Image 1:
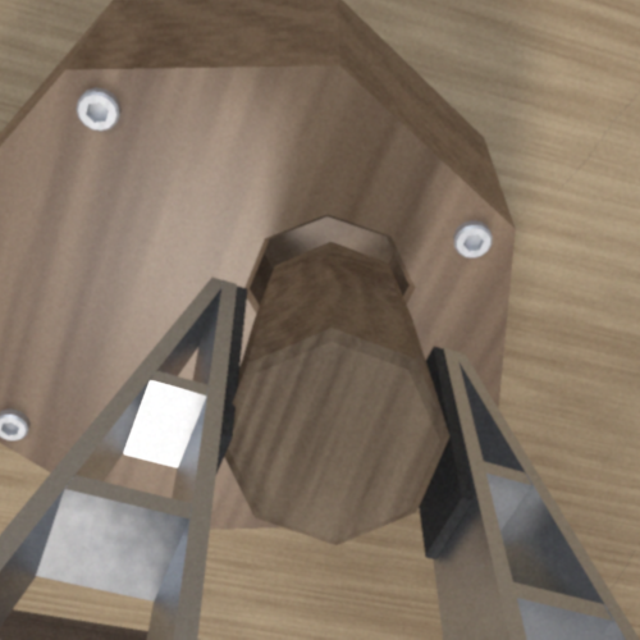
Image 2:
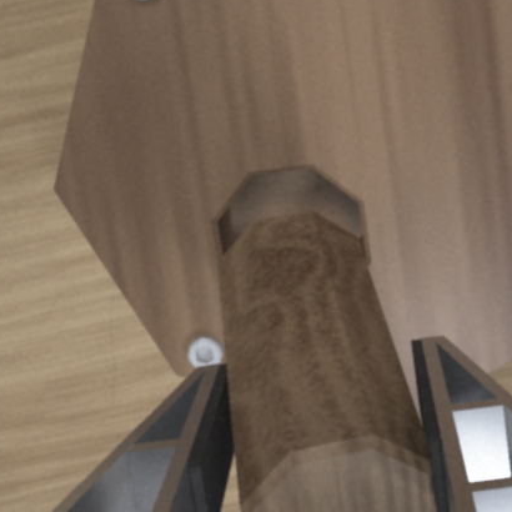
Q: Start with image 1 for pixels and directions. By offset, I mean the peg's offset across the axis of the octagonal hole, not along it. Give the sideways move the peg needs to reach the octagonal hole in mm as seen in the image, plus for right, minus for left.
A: -0.6 mm

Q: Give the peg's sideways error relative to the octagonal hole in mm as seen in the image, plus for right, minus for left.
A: +0.6 mm

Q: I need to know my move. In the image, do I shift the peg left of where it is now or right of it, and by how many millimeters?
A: Left of it, 0.6 mm

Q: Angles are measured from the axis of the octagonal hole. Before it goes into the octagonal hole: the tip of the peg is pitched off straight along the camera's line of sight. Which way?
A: Away from the lens

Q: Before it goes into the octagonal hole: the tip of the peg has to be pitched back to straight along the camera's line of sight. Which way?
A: Toward the lens

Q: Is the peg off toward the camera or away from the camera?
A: toward the camera
